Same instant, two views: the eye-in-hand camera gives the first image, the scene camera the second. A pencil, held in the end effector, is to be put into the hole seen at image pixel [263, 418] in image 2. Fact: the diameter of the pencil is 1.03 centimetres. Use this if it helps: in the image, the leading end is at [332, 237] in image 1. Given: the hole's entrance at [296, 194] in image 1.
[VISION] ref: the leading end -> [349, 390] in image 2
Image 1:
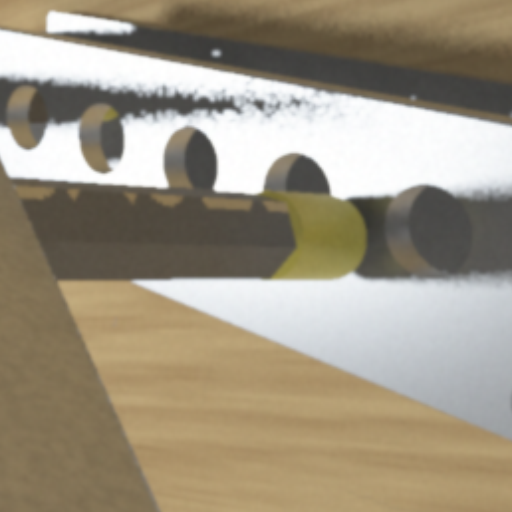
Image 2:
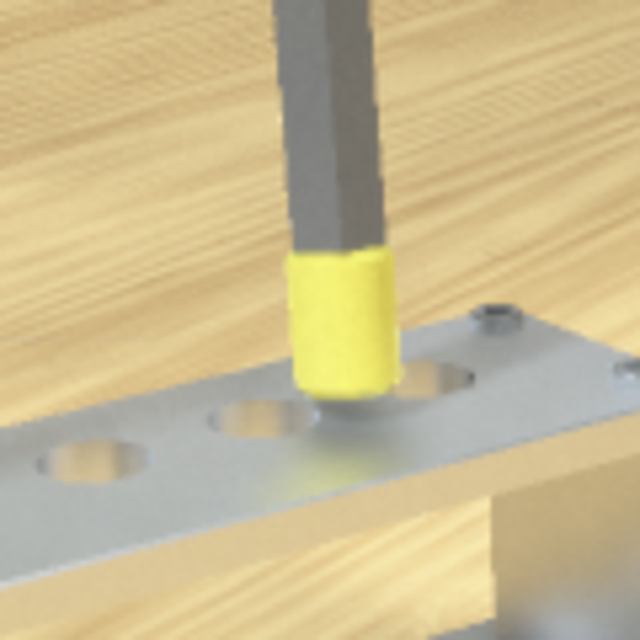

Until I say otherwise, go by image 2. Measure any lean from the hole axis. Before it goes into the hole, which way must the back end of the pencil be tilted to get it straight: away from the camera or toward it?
The back end must be tilted 7° toward the camera.

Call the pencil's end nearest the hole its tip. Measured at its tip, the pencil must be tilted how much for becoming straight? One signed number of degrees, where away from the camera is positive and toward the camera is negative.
+7°

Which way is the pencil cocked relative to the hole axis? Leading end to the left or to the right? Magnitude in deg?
3° right

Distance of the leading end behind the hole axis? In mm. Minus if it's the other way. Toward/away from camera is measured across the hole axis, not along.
+1.3

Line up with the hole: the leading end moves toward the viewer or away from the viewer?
toward

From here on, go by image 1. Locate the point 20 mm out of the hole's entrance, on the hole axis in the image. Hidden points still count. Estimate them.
[184, 208]

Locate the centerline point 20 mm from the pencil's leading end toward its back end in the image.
[226, 234]

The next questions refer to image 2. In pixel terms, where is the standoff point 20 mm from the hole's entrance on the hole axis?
[257, 216]

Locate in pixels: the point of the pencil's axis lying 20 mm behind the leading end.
[334, 184]

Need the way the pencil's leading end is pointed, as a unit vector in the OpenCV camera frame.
[0.07, 0.99, 0.12]

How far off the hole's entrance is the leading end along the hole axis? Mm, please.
2.0 mm

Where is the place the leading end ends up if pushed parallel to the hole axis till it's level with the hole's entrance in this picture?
[349, 410]

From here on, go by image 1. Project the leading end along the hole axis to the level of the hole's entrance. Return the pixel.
[343, 236]

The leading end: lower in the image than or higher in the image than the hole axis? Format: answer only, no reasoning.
lower

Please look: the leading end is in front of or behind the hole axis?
in front

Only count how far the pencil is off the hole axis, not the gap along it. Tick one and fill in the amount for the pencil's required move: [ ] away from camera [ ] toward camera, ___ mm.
Away from camera, 5.9 mm
